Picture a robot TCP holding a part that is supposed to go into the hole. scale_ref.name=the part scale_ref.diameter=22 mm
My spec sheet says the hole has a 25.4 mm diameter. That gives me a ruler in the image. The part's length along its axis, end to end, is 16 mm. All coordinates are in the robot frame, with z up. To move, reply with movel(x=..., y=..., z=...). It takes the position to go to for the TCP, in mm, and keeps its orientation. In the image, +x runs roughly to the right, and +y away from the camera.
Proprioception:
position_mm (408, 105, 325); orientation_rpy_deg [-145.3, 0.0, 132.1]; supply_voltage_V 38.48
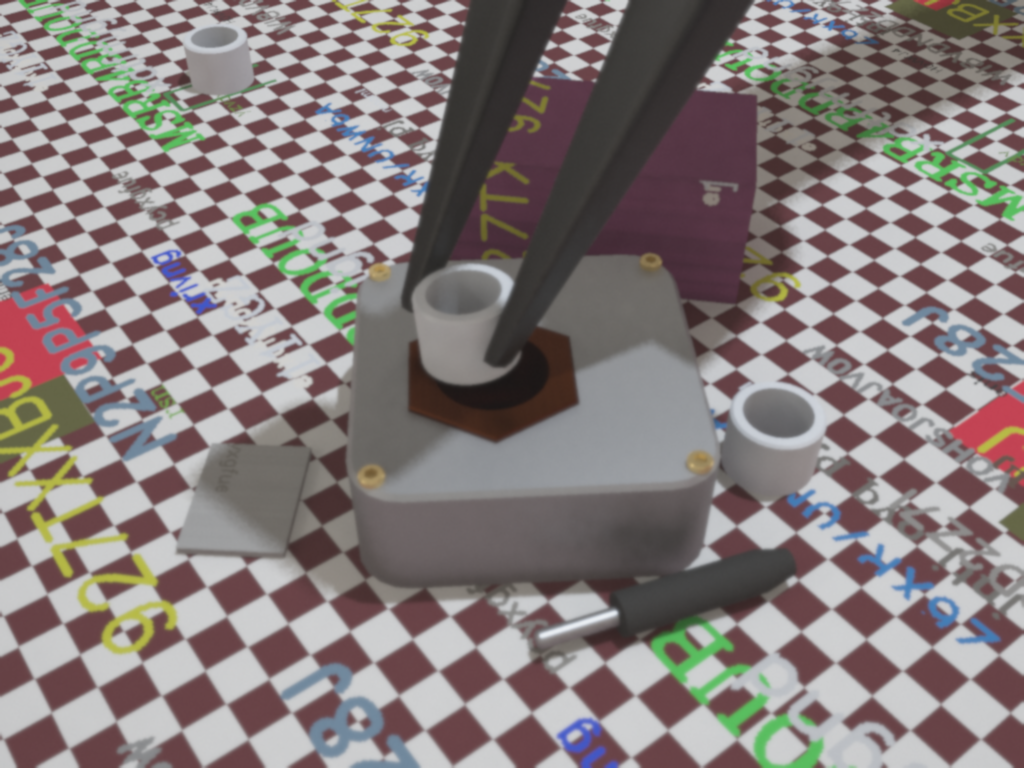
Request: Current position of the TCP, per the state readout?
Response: (408, 105, 325)

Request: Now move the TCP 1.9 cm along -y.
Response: movel(x=408, y=86, z=325)
